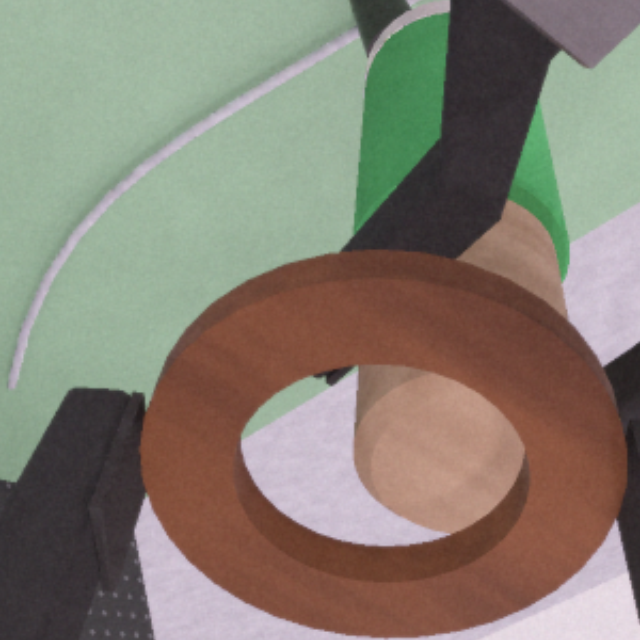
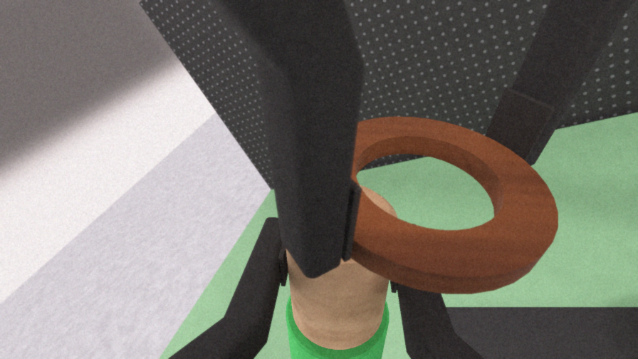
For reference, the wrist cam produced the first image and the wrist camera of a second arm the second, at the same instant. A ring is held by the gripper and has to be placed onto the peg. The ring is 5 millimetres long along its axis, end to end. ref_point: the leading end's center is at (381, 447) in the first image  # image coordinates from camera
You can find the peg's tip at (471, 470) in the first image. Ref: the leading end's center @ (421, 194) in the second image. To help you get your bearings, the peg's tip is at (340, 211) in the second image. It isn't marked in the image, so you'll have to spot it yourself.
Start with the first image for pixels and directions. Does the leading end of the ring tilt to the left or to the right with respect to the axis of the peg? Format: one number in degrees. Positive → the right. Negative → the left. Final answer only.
0
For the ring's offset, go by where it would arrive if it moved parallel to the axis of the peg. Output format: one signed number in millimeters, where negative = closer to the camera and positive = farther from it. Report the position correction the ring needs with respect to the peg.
13
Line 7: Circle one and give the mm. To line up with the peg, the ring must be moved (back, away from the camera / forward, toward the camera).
Back, away from the camera, 13 mm
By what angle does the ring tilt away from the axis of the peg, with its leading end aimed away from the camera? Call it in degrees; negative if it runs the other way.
+4
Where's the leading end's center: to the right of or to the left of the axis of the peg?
left
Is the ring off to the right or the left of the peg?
It's off to the left.
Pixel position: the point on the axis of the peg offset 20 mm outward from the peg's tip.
(481, 638)
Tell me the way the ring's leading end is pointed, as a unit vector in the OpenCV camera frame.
[0.06, -0.56, 0.83]
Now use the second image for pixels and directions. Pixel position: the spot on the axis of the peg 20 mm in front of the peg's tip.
(343, 129)
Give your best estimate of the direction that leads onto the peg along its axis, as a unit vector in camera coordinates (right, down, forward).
[0.01, 0.80, 0.60]
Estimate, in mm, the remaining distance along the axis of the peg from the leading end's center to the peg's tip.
9 mm
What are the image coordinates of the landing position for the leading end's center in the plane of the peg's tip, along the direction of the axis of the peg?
(413, 227)
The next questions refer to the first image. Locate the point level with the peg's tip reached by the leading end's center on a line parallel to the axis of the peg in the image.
(383, 380)
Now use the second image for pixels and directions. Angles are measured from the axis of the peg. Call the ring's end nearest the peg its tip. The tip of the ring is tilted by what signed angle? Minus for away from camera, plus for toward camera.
-3°
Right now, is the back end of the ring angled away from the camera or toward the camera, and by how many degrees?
Toward the camera, 3 degrees
